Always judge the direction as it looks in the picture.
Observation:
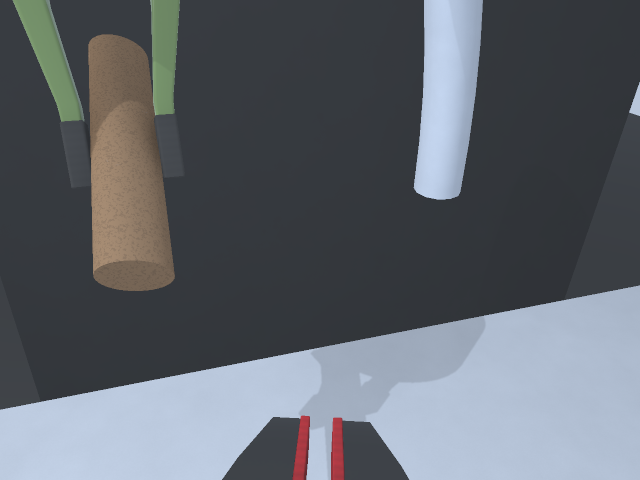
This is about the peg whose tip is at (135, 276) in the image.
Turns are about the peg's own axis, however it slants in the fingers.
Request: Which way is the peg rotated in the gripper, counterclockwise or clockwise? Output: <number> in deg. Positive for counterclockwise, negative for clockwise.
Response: -27.3

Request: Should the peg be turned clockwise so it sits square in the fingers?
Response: No
